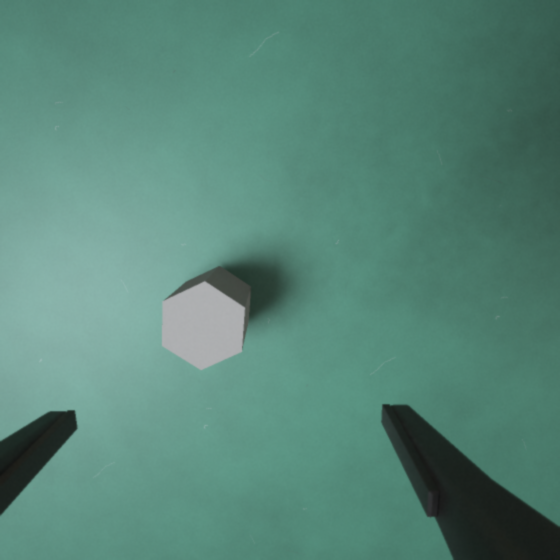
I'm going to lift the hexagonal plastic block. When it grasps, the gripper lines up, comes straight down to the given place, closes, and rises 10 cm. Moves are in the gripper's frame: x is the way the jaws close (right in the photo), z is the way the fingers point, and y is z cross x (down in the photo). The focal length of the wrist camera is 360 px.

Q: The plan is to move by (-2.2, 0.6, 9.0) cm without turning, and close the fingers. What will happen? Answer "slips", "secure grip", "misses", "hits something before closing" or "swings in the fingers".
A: secure grip

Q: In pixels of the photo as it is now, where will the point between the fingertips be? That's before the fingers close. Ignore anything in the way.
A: (207, 323)
